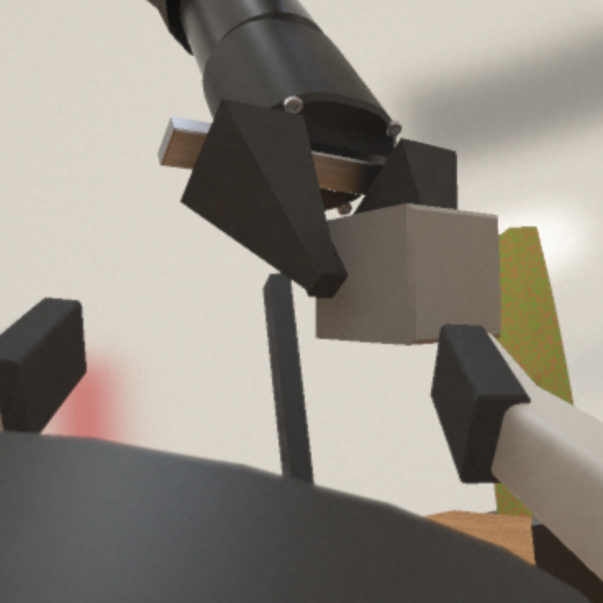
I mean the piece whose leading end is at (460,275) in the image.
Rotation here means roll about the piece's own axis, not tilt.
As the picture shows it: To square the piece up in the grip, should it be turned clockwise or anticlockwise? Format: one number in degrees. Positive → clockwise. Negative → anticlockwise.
2
